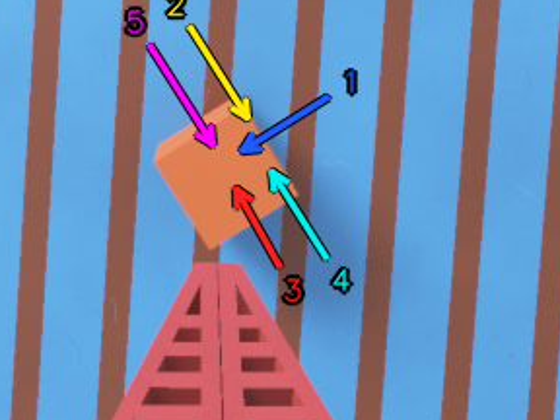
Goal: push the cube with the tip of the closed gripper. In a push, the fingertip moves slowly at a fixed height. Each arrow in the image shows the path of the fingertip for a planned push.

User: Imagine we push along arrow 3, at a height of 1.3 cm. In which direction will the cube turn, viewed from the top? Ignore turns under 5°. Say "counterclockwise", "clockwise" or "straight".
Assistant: straight
